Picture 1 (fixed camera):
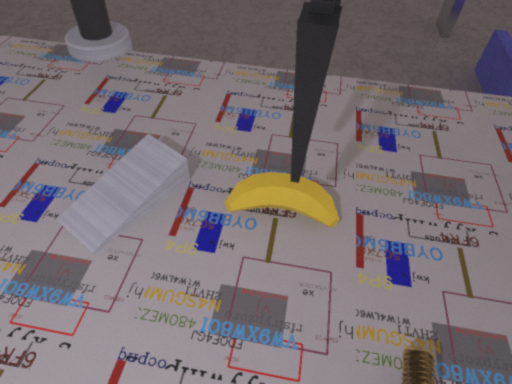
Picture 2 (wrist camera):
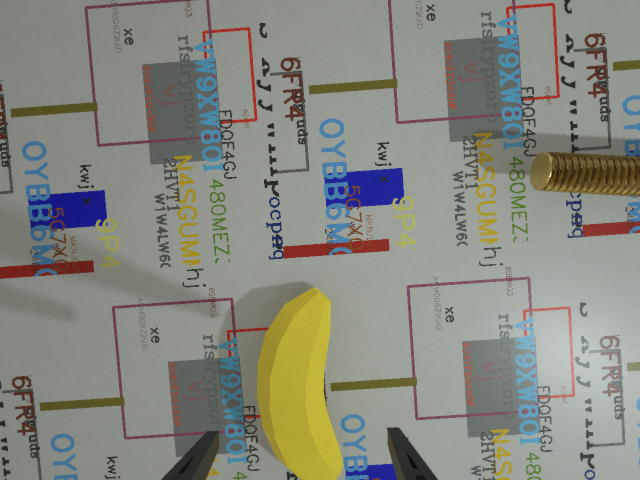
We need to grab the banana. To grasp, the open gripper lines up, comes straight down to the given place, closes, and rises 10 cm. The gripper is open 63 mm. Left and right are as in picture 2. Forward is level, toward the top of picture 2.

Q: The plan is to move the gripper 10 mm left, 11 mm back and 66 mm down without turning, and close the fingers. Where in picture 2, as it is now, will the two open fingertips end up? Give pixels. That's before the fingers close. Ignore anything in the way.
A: (232, 394) and (348, 391)

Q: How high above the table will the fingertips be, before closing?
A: 13 mm

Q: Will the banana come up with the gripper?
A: Yes

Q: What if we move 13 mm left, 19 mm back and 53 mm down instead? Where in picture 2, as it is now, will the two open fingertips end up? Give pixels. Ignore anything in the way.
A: (220, 420) and (344, 417)

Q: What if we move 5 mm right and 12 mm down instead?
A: (237, 424) and (394, 420)

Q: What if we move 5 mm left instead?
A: (206, 439) and (374, 435)

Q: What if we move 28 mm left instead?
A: (145, 438) and (313, 435)

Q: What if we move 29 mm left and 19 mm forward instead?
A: (142, 387) and (310, 384)

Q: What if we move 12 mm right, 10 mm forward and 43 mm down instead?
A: (266, 371) and (397, 368)

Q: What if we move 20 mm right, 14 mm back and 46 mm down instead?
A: (284, 418) and (413, 415)
